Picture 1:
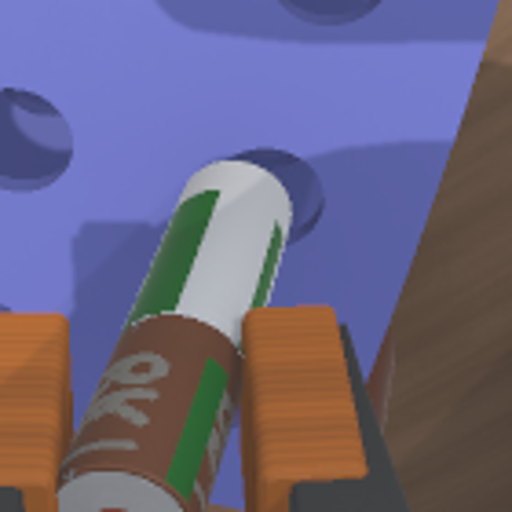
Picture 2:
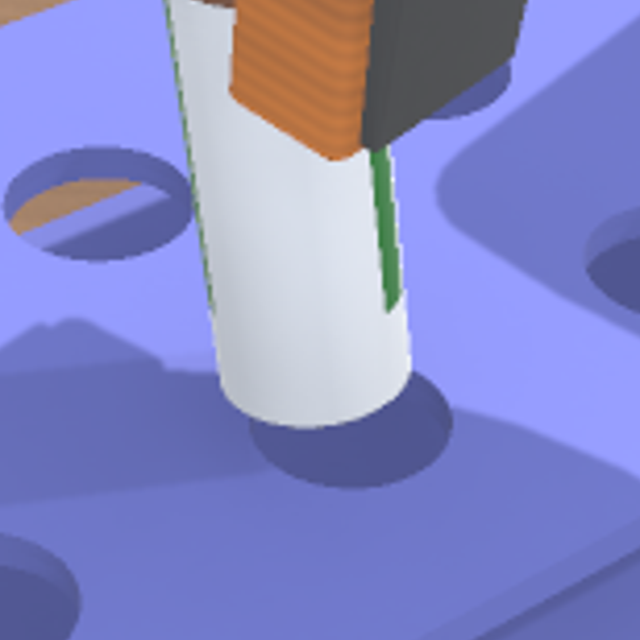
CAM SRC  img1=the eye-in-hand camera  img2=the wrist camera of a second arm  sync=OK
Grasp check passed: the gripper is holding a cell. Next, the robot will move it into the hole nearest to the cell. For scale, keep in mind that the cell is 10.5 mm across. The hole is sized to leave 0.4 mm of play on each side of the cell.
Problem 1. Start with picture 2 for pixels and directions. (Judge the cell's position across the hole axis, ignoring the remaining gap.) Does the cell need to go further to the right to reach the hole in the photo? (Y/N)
Y
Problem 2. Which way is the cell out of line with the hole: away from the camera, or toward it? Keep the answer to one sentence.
It is out of line away from the camera.
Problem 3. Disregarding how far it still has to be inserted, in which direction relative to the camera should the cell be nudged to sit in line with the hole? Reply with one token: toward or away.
toward
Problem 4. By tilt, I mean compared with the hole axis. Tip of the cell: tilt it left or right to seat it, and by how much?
Left by 5°
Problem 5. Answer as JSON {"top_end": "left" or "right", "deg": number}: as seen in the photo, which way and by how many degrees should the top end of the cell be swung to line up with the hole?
{"top_end": "right", "deg": 5}
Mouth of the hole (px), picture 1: (264, 200)
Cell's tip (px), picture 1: (236, 207)
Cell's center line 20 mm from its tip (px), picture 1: (193, 328)
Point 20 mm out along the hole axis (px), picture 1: (255, 321)
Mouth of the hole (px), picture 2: (351, 420)
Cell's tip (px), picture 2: (316, 375)
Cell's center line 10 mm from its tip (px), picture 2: (297, 222)
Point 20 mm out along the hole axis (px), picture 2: (350, 123)
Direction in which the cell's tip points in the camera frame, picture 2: [0.00, 0.74, 0.67]
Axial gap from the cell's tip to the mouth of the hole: 2 mm
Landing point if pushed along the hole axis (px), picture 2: (316, 399)
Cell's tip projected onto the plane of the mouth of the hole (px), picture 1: (237, 198)
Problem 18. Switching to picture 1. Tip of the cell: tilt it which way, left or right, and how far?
7° to the left
